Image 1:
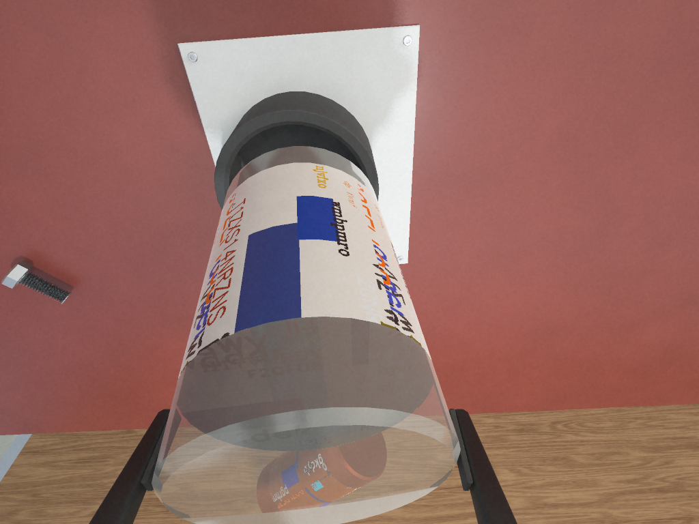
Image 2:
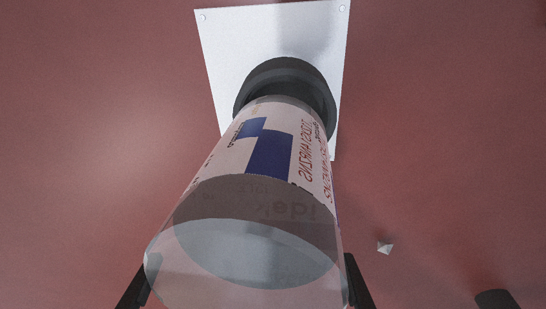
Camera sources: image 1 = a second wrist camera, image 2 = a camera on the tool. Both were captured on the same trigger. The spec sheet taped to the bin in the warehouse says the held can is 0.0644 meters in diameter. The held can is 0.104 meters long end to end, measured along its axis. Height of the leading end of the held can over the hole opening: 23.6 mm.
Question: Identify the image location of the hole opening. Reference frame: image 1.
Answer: [298, 195]
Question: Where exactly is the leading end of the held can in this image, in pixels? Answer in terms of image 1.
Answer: [303, 216]
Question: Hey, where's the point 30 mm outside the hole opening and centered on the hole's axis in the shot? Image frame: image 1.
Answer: [292, 228]
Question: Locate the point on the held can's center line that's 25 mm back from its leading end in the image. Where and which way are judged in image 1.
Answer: [304, 253]
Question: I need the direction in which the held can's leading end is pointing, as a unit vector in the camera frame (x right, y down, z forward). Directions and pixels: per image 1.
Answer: [-0.12, -0.66, 0.74]
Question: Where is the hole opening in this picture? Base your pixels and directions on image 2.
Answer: [284, 121]
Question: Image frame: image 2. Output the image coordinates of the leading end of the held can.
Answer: [278, 140]
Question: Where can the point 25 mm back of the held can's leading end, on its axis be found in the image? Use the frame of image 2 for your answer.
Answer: [273, 159]
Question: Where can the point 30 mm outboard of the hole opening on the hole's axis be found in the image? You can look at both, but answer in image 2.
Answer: [284, 142]
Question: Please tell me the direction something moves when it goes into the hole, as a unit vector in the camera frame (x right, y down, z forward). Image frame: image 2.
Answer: [0.04, -0.57, 0.82]
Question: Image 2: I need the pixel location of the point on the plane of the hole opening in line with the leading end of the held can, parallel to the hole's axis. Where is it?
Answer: [278, 124]
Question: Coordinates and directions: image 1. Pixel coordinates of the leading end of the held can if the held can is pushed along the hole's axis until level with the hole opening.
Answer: [306, 190]
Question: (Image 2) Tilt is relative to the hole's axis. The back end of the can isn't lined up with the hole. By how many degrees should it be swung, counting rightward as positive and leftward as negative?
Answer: +5°
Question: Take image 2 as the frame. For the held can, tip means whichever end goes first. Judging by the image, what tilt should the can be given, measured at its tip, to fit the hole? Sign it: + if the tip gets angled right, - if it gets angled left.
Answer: -5°
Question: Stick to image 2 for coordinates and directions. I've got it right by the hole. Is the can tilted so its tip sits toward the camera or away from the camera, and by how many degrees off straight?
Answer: Tip away from the camera, 3°
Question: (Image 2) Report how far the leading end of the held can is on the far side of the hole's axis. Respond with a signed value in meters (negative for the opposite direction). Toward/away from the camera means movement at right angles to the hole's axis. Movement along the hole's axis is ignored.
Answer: 0.0022
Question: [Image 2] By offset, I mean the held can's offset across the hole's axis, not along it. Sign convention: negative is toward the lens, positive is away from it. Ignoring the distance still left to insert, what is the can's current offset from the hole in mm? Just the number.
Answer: 2.2
